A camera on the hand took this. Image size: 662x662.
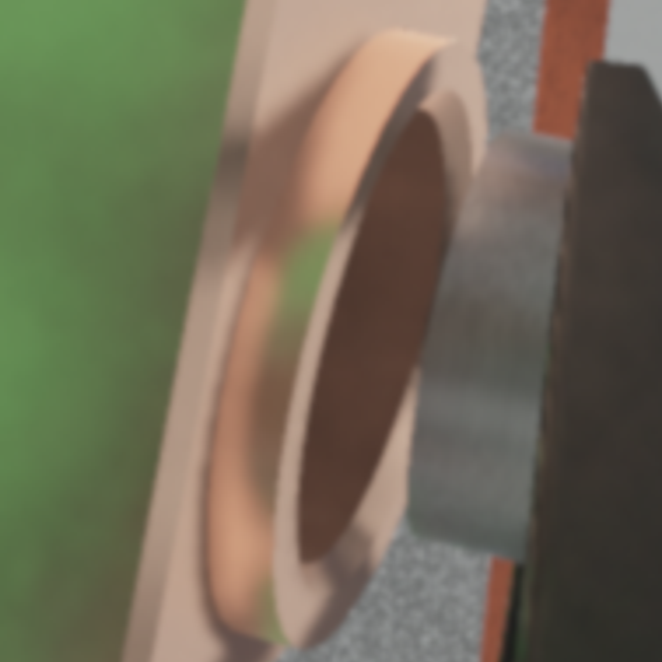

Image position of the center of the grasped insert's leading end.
(465, 328)
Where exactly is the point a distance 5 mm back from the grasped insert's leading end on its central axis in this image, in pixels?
(523, 341)
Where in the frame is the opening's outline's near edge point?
(334, 323)
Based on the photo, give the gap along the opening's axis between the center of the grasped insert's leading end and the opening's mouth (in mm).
4.8 mm
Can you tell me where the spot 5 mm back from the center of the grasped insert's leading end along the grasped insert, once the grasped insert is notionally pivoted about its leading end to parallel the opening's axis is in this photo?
(522, 342)
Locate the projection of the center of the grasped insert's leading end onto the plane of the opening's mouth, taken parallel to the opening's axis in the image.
(411, 315)
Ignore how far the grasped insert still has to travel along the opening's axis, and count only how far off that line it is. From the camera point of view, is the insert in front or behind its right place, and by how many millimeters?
Behind, 4.0 mm
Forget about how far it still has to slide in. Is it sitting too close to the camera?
No
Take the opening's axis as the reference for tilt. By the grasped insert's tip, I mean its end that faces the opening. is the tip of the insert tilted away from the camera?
no
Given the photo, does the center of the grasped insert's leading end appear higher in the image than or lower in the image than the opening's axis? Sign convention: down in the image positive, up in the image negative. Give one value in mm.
-2.0
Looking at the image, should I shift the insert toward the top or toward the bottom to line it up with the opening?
Shift it toward the bottom of the image.
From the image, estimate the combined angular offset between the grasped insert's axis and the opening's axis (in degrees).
3°
